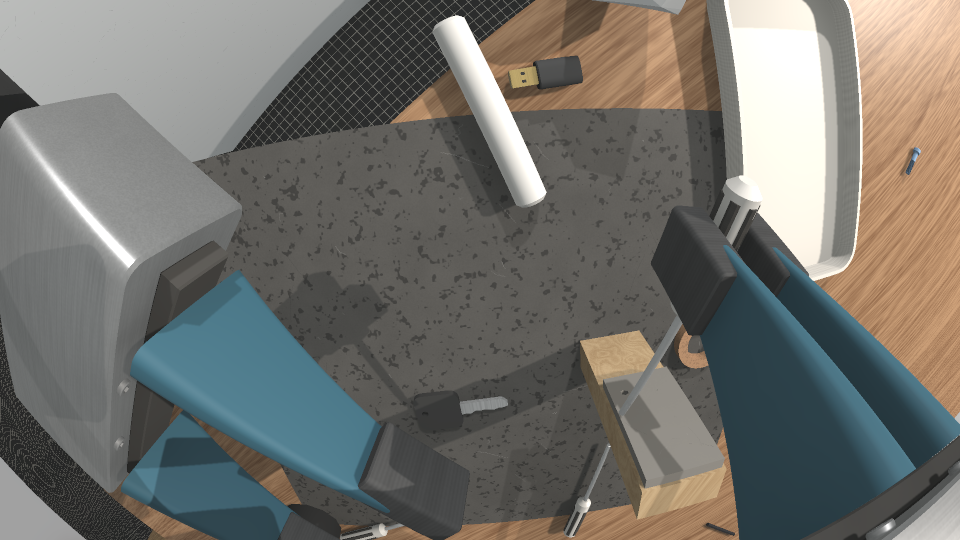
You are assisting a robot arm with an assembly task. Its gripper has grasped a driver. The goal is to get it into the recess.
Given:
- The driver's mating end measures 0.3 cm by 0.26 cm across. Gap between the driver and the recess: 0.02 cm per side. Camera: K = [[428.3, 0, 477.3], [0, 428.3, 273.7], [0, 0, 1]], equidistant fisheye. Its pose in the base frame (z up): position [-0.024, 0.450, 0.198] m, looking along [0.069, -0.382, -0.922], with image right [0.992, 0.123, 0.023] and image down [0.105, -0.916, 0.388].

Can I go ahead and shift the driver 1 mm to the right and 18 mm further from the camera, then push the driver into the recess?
Not yet. Swing the driver's rear end 18° to the left and 15° further from the camera, pivoting on its tip. Turn it 3° clockwise, as seen from its rear end. Then make that move, and slide it straight in.

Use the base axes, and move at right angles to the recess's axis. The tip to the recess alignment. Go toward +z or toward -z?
-z

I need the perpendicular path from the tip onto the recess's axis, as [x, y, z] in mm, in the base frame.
[6.2, 1.7, -16.3]

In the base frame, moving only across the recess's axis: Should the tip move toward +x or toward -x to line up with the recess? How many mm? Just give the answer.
+x, 6 mm

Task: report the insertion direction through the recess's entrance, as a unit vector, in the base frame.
[0.27, -0.96, 0.00]

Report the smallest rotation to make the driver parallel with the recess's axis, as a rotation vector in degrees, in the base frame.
[-19, -5, 12]
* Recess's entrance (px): (624, 392)
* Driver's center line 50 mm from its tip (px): (670, 335)
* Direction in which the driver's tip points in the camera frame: [-0.08, 0.74, 0.67]
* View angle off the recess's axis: 50°
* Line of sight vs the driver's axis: 37°
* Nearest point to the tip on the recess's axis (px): (624, 386)
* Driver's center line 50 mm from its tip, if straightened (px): (625, 306)
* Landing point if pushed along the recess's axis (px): (621, 418)
